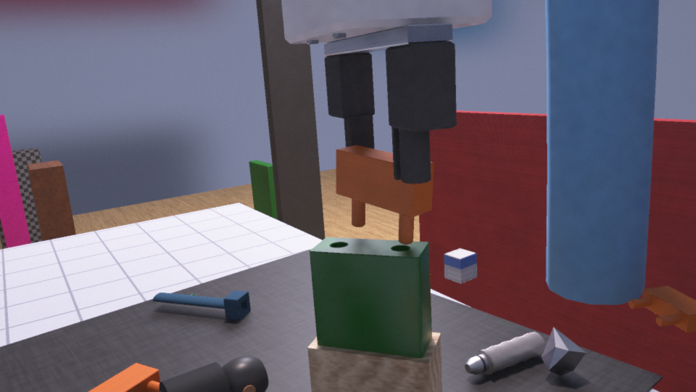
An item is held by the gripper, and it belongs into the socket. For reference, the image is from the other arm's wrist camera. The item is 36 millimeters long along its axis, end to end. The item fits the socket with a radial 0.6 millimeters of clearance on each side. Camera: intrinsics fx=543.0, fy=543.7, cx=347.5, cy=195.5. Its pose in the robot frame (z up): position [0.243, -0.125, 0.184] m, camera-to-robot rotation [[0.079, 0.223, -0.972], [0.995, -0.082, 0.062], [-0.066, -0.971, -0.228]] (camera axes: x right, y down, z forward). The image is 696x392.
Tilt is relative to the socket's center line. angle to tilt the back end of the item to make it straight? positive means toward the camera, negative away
-5°
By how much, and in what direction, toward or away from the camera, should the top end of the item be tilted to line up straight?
5° away from the camera
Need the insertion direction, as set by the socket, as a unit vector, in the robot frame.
[0.00, 0.00, -1.00]
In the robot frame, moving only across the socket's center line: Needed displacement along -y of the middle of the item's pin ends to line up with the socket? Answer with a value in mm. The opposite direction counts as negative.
6
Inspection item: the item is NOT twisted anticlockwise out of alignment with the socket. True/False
True
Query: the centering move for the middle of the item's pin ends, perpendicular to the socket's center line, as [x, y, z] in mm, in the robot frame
[6.7, -6.4, 0.0]
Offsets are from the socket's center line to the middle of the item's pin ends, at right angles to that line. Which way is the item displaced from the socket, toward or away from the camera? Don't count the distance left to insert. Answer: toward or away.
away
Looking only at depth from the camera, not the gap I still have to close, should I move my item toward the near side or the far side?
Toward the near side.
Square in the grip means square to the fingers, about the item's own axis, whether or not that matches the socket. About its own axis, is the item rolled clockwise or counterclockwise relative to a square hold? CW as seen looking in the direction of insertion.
counterclockwise
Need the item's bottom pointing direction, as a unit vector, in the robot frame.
[-0.09, -0.06, -0.99]
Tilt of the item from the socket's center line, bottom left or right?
left
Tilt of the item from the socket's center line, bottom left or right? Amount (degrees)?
left, 4°
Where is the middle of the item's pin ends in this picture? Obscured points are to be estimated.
(381,233)
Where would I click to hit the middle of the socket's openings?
(369,246)
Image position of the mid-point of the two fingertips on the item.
(383,169)
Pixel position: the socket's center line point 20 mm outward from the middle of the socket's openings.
(366,201)
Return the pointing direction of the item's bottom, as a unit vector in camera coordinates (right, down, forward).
[0.00, 0.95, 0.31]
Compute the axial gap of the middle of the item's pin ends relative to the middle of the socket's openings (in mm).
3 mm
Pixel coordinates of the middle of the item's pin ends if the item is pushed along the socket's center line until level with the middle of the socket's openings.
(381,240)
